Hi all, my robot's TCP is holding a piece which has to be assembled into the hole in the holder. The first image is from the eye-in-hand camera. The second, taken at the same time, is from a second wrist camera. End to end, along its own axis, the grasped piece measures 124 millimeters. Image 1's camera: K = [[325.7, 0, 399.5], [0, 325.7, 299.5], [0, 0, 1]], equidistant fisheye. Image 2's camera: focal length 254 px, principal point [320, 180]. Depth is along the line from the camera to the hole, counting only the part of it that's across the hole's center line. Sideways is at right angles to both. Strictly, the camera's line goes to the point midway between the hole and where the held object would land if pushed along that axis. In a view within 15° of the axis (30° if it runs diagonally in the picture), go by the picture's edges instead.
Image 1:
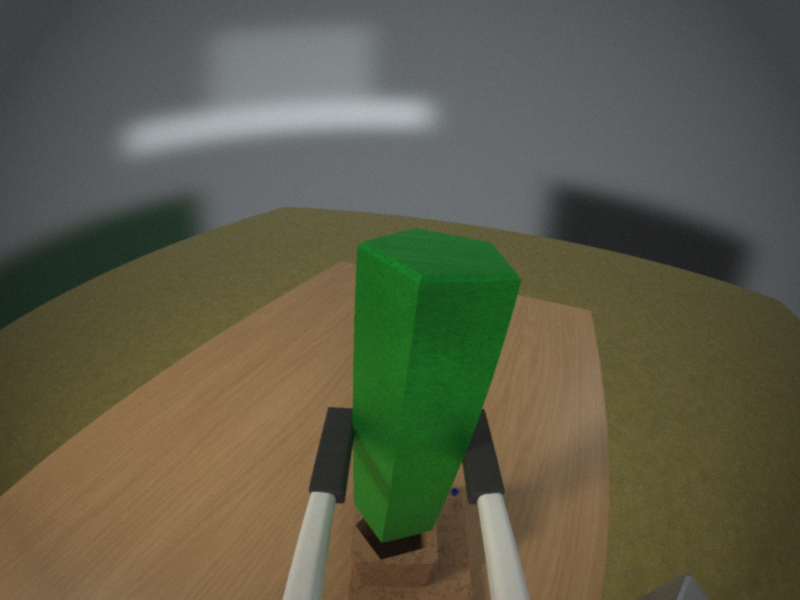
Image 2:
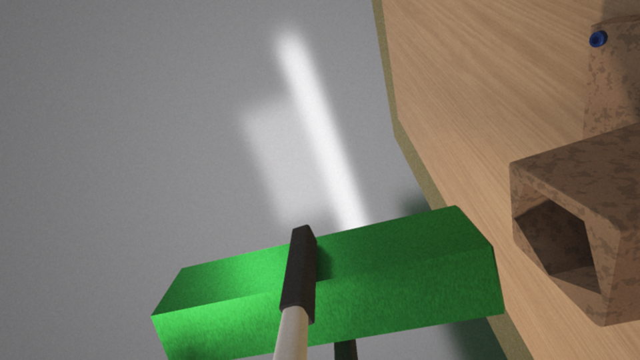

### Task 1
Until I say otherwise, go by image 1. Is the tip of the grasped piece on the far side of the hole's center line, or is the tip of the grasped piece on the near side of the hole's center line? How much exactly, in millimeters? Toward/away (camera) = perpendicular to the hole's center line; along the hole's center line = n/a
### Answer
near side, 1.0 mm
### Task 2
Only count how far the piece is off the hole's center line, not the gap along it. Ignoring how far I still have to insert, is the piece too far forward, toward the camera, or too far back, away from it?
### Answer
It's too far forward.
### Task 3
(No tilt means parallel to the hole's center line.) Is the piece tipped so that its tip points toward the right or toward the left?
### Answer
Its tip points toward the left.
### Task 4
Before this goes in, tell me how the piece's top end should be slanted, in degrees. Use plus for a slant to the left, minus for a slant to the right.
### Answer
+5°
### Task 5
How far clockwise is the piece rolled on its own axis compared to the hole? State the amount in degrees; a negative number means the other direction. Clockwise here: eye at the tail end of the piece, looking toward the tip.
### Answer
0
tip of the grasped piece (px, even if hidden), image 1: [396, 508]
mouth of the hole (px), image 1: [394, 527]
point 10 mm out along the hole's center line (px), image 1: [394, 520]
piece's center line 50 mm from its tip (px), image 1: [408, 449]
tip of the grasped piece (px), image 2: [475, 256]
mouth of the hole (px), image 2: [549, 236]
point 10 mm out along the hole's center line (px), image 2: [520, 244]
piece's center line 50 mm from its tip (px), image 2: [347, 282]
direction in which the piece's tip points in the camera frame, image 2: [0.96, -0.25, -0.14]
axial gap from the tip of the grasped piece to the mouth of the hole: 26.5 mm
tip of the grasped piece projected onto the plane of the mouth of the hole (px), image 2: [551, 236]
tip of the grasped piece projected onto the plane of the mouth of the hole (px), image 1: [396, 528]
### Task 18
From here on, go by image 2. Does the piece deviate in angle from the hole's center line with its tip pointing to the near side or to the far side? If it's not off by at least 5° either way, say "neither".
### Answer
neither
